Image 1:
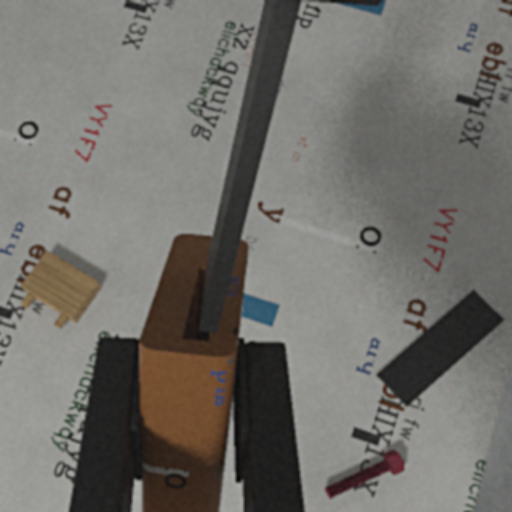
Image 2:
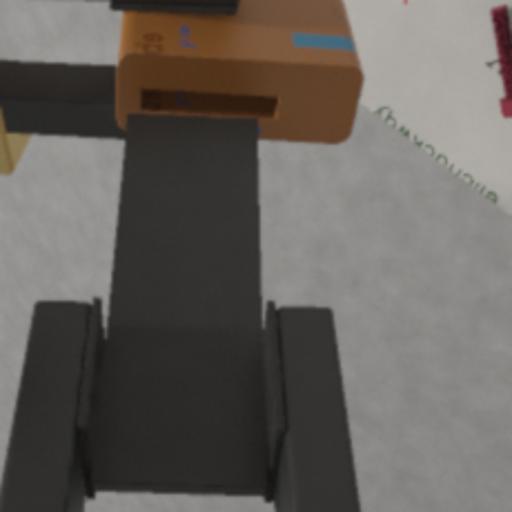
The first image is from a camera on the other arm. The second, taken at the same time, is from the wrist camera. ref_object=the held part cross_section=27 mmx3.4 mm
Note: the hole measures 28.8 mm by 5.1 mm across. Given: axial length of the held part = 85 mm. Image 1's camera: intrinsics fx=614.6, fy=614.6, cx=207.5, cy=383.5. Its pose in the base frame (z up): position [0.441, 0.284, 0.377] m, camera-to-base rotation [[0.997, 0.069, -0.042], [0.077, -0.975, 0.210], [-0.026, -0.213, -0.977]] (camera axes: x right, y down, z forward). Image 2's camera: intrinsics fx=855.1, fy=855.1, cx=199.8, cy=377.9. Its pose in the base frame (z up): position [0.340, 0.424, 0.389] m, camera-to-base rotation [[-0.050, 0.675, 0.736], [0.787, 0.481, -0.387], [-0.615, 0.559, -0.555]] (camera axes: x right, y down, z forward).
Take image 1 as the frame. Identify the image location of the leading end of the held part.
(211, 293)

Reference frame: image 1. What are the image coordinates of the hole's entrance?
(203, 300)

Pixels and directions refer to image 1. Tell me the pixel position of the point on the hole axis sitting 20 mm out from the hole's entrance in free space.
(209, 210)

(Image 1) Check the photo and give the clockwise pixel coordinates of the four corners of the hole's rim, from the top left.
(199, 267), (221, 269), (208, 340), (182, 338)

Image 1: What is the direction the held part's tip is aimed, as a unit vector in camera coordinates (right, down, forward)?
[-0.19, 0.74, 0.65]

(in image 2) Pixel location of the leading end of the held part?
(192, 121)

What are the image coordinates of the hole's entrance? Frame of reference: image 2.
(209, 104)

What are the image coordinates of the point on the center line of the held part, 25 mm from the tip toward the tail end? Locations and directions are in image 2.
(189, 209)

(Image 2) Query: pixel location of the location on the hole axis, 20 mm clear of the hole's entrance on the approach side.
(211, 160)

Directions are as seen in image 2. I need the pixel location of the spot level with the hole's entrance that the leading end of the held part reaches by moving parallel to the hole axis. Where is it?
(192, 110)

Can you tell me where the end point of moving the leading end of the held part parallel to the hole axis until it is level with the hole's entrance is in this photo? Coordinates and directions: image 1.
(210, 310)

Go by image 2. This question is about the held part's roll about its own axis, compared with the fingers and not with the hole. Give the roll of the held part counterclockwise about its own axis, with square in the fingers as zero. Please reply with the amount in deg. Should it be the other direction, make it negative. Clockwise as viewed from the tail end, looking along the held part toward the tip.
0

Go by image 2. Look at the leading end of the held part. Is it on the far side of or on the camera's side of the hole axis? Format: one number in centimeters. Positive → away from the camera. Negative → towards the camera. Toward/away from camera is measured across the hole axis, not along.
0.14

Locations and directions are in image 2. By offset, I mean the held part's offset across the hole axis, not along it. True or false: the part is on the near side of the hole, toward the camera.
False

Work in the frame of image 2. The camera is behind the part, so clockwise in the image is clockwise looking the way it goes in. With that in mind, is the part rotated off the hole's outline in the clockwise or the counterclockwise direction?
It's rotated off in the counterclockwise direction.

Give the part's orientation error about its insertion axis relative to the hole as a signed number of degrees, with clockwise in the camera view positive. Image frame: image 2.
-3°

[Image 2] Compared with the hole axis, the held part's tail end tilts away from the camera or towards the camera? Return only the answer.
away

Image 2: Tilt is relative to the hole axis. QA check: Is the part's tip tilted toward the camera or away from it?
The tip is tilted 8° toward the camera.

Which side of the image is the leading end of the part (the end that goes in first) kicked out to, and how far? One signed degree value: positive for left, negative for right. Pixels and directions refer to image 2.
-2°

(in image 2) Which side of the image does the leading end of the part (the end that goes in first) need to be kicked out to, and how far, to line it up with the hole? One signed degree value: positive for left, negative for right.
2°

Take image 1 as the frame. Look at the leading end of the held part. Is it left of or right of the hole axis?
right

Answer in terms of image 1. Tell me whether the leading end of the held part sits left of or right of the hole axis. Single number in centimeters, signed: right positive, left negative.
0.15

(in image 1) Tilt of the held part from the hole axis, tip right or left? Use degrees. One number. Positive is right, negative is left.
-8

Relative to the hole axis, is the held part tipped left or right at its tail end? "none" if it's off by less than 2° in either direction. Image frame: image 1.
right
